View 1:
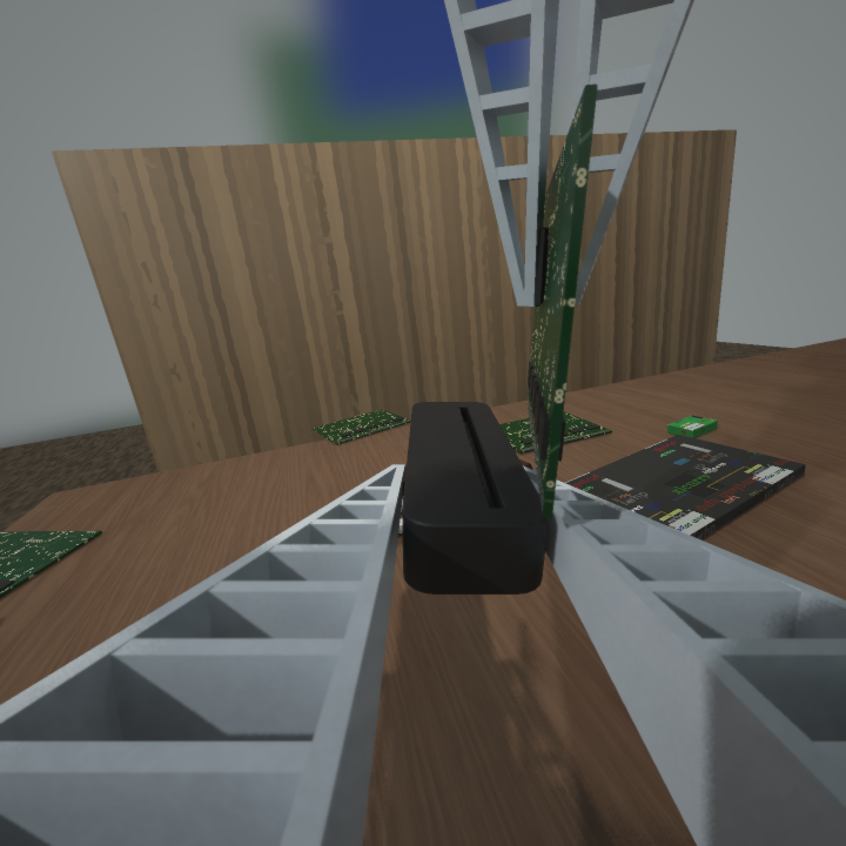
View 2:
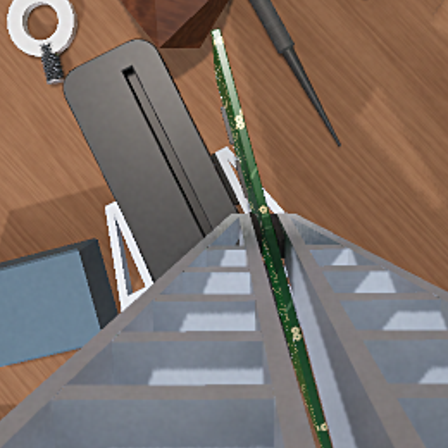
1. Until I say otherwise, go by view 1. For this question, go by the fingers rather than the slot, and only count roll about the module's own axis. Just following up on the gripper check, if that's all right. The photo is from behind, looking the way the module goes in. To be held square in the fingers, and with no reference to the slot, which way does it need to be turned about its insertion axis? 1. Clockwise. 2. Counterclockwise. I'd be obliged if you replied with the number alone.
1
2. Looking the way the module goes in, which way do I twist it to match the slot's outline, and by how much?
Counterclockwise, 11°
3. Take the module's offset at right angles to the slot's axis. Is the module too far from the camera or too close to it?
Too close to the camera, by 9.7 mm.
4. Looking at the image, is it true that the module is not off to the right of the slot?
No
